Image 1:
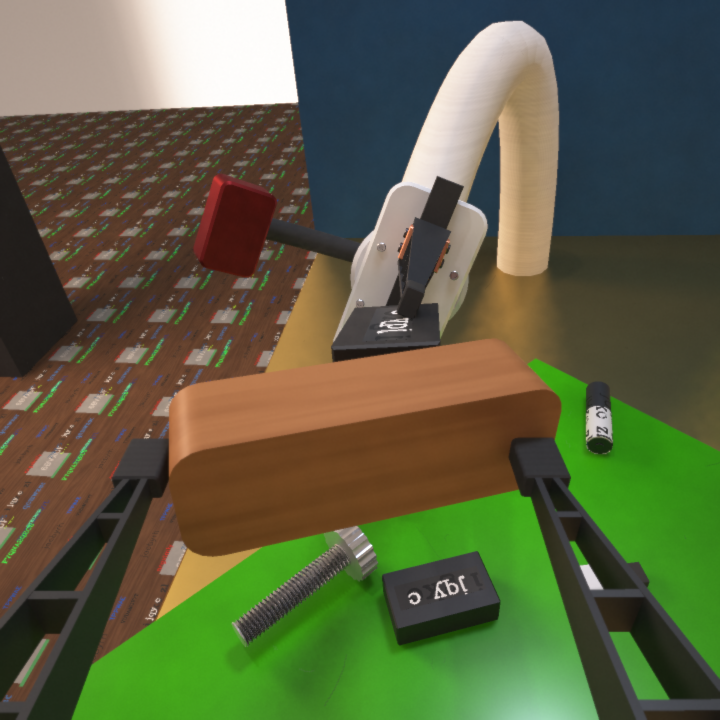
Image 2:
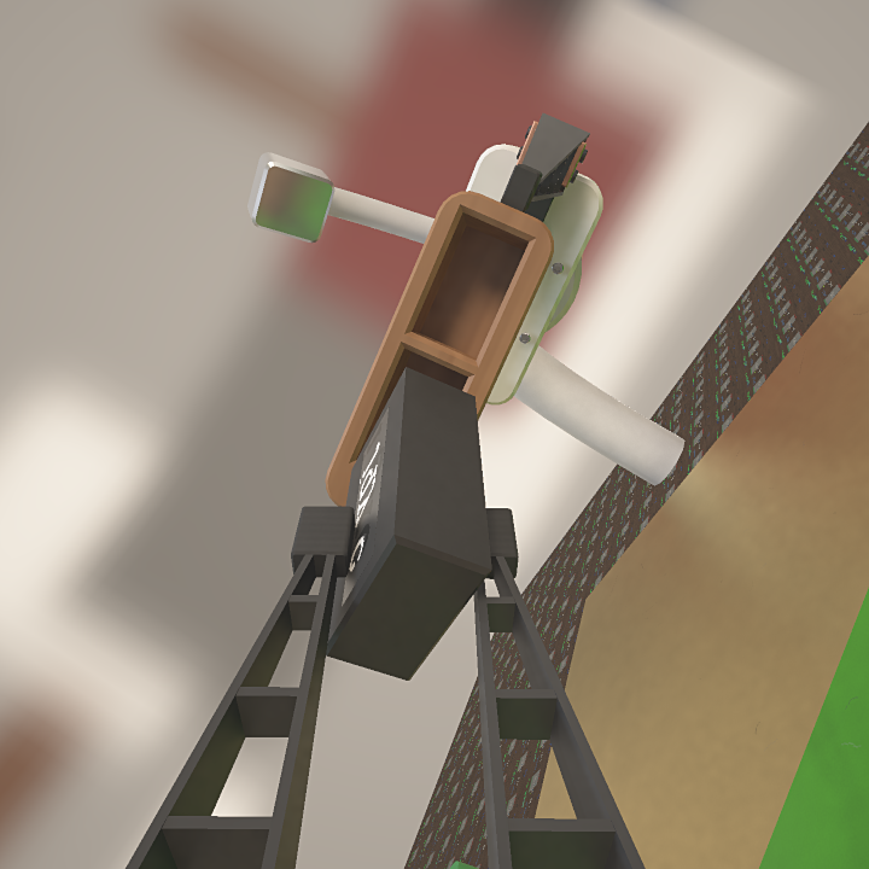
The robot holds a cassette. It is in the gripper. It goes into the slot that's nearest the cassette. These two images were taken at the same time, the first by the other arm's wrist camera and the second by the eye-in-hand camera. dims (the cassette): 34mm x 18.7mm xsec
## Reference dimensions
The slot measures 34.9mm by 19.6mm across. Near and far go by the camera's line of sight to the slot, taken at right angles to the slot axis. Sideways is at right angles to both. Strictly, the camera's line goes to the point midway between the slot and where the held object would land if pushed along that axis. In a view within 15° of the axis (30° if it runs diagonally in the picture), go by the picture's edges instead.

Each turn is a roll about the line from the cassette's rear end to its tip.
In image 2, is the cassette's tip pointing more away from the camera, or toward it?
away

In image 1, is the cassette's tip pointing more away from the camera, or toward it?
toward

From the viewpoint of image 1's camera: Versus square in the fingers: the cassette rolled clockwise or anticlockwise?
anticlockwise

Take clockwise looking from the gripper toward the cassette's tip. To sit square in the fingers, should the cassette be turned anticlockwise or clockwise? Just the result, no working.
anticlockwise
